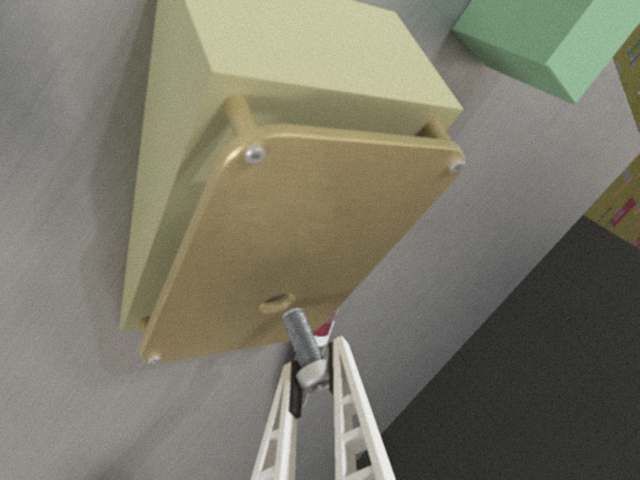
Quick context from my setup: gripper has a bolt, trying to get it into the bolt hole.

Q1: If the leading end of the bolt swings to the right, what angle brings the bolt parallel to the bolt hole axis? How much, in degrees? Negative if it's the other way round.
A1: 1
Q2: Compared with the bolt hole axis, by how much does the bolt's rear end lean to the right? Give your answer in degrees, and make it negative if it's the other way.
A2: 1
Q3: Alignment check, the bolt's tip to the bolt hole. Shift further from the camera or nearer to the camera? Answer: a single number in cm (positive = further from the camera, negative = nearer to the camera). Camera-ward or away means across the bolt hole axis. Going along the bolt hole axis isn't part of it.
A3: -0.44
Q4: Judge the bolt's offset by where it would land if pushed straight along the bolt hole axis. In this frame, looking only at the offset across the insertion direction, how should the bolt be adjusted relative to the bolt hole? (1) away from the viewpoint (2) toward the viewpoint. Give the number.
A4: 2
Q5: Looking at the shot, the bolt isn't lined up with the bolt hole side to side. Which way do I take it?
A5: Left
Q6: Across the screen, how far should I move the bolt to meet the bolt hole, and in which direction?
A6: 3.5 mm to the left
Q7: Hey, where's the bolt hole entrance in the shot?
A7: (277, 303)
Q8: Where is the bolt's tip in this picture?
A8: (292, 314)
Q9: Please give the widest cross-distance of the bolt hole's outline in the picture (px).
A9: 28 px
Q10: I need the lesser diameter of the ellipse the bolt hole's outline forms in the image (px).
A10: 11 px
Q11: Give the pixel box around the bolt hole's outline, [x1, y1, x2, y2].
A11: [264, 296, 290, 310]
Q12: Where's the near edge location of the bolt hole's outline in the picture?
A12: (275, 298)
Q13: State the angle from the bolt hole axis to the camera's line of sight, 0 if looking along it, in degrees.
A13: 67°
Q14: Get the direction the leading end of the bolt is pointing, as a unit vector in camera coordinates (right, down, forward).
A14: [-0.37, -0.76, 0.54]
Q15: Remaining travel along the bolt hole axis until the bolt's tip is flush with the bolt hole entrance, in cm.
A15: 0.37 cm
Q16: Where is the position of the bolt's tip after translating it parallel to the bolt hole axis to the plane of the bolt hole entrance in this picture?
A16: (289, 304)
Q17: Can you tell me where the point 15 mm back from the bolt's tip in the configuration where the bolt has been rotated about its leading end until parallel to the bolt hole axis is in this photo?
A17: (307, 354)
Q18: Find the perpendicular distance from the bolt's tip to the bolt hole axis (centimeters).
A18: 0.57 cm
